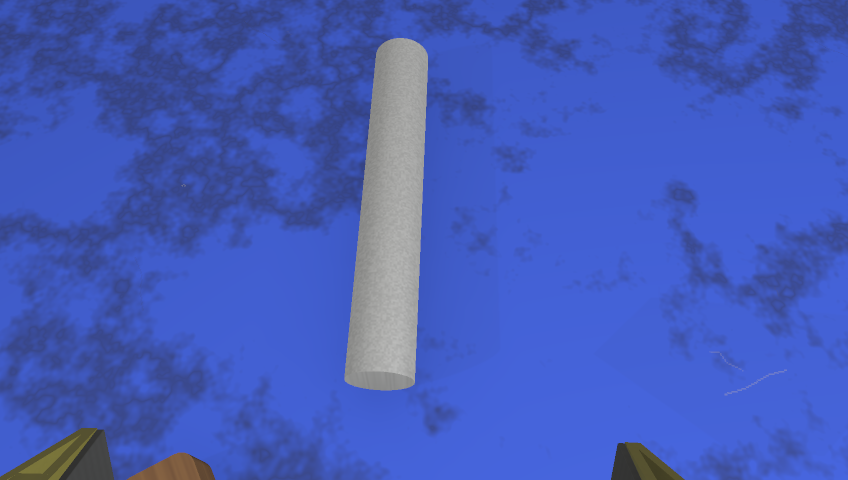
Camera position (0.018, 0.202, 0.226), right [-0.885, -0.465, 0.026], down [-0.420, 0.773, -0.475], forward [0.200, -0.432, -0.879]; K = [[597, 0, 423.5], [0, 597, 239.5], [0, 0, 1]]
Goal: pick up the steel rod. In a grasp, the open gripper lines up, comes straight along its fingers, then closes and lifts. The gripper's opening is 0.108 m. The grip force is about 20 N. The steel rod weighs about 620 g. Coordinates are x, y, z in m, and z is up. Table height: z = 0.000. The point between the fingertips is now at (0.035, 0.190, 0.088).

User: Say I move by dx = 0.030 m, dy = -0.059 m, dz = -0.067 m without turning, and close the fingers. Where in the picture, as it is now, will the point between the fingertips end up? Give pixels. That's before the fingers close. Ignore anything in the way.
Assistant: (386, 303)

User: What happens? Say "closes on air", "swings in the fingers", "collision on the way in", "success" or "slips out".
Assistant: swings in the fingers

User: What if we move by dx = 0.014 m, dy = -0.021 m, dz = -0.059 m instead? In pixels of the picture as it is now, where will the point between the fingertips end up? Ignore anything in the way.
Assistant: (371, 411)
